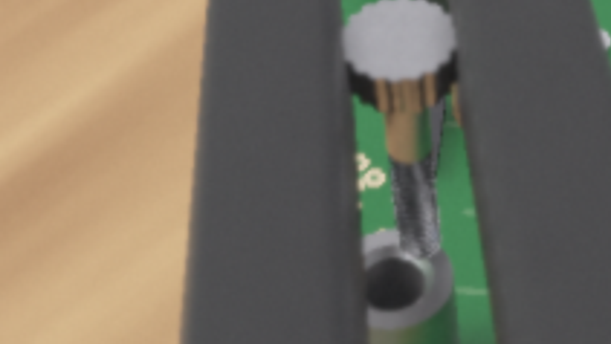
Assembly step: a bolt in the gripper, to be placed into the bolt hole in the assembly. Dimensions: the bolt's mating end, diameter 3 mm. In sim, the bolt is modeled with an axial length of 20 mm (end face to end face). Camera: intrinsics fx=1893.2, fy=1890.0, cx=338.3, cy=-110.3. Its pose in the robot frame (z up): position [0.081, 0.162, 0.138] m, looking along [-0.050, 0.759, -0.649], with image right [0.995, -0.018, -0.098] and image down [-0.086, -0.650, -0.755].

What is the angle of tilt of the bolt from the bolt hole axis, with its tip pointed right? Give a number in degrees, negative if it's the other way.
-0.4

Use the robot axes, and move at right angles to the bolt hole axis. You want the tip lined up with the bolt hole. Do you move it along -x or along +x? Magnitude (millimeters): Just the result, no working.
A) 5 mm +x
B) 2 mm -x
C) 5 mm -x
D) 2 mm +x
B

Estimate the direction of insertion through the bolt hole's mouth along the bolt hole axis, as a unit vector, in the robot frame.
[0.00, 0.00, -1.00]

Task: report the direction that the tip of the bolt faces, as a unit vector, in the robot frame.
[-0.01, 0.00, -1.00]

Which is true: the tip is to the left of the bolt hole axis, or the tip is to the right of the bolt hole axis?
Right

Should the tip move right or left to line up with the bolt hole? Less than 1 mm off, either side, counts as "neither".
Left

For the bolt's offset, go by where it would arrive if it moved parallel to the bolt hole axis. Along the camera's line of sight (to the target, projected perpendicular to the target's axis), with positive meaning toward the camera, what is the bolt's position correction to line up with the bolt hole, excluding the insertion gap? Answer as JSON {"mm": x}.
{"mm": 3}

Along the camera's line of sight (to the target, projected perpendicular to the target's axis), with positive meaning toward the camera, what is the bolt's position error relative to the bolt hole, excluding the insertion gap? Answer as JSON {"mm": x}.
{"mm": -3}

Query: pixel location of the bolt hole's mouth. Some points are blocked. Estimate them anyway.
(392, 278)

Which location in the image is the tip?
(419, 243)

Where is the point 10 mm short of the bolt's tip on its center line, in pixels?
(409, 144)

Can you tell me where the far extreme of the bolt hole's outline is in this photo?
(389, 252)

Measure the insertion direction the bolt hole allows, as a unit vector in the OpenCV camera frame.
[0.10, 0.75, 0.65]

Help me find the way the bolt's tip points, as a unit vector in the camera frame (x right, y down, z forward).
[0.09, 0.76, 0.65]

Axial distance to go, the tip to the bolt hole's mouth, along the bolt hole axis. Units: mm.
0 mm

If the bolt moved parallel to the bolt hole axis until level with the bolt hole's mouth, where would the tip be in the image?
(419, 244)
